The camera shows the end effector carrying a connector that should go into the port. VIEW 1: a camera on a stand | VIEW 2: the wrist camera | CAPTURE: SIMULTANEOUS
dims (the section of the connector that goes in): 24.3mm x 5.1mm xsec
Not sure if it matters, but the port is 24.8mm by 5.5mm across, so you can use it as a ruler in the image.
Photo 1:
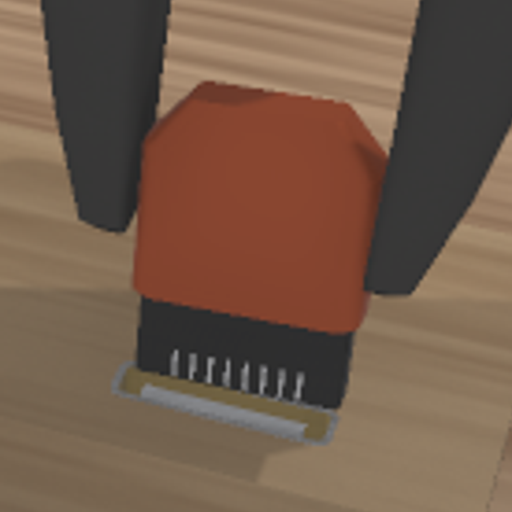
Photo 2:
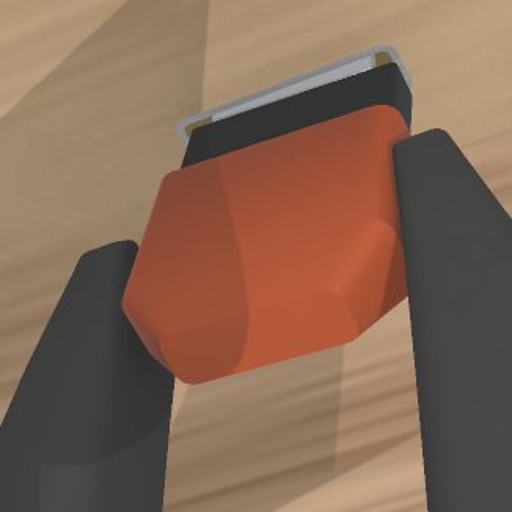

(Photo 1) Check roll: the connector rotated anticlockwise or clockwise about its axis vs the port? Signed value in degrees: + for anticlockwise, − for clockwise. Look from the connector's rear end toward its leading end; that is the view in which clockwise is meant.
0
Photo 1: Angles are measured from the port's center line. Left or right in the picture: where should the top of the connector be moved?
Right
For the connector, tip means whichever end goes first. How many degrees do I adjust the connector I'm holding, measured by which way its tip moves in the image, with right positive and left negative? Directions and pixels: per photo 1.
-2°
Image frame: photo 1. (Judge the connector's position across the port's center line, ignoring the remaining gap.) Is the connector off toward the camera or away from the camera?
away from the camera
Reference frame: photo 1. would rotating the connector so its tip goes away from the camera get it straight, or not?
yes
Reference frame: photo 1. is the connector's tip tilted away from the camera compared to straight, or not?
no
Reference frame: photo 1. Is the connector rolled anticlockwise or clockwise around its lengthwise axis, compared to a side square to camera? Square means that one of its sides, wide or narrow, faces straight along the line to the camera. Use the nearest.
Clockwise
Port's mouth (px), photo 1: x=223, y=402
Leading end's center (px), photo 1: x=239, y=380
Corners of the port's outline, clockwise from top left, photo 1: x=128, y=364, x=332, y=415, x=322, y=442, x=115, y=390
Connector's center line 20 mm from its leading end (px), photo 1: x=256, y=231
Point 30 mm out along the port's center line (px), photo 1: x=256, y=194
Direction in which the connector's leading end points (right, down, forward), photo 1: [0.01, 0.87, 0.50]
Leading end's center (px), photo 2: x=300, y=113
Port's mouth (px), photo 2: x=293, y=107
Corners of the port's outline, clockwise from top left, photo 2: x=181, y=126, x=386, y=48, x=406, y=87, x=204, y=162
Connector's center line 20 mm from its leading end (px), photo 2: x=279, y=224
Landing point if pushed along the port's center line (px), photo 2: x=300, y=97
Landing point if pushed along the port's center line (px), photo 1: x=236, y=400
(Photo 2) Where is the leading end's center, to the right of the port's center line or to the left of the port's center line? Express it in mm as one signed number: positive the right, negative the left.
0.8
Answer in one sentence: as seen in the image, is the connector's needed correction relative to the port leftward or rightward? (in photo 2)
Its needed correction is leftward.
